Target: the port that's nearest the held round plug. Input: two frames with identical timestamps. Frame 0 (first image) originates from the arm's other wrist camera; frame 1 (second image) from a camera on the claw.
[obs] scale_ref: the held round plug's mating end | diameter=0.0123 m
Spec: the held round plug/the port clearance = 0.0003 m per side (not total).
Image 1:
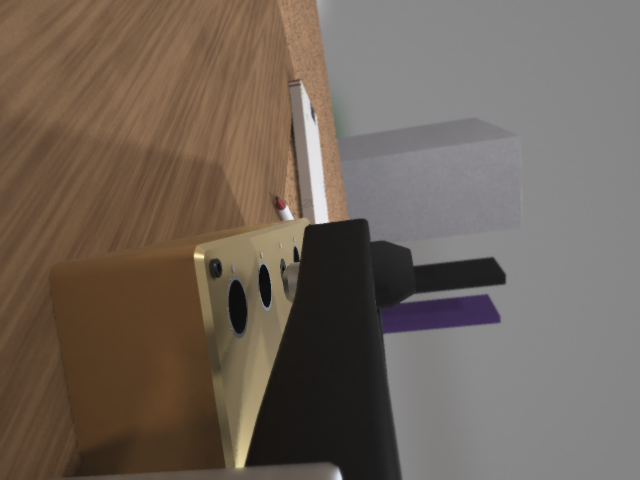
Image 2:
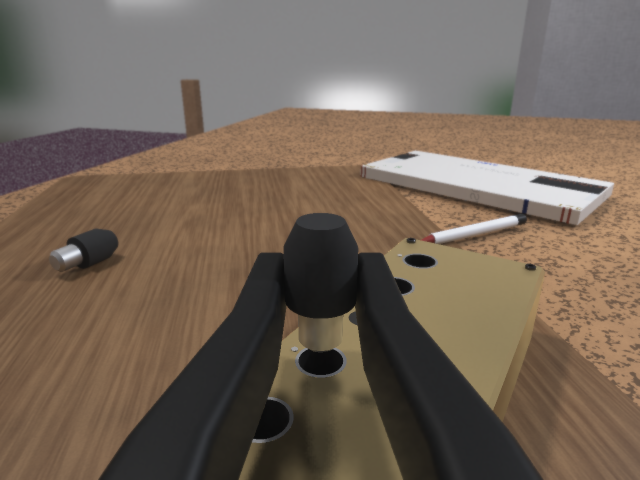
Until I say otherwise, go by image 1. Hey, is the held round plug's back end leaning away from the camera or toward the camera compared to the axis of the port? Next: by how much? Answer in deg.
0°
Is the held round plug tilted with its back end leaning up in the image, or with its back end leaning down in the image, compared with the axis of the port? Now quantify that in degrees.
0°
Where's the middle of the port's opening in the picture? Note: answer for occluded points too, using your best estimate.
(265, 285)
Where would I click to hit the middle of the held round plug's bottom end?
(286, 284)
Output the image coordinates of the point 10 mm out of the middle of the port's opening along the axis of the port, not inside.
(298, 282)
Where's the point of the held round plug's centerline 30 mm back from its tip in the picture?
(390, 273)
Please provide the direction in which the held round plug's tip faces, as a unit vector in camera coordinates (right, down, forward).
[-0.98, 0.12, 0.13]
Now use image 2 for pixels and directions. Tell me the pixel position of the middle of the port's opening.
(320, 360)
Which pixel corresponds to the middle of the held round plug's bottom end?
(320, 342)
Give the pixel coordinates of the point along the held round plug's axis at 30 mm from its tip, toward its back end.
(320, 244)
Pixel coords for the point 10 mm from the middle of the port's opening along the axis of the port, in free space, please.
(320, 330)
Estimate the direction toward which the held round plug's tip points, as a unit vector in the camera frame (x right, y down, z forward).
[0.00, 0.92, 0.38]
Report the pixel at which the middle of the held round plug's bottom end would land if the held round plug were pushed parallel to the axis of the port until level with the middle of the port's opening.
(320, 362)
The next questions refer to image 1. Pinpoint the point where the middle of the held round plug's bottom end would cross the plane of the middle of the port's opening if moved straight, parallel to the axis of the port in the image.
(264, 287)
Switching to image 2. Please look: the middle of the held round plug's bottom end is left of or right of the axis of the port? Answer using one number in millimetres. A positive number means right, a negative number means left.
-0.1
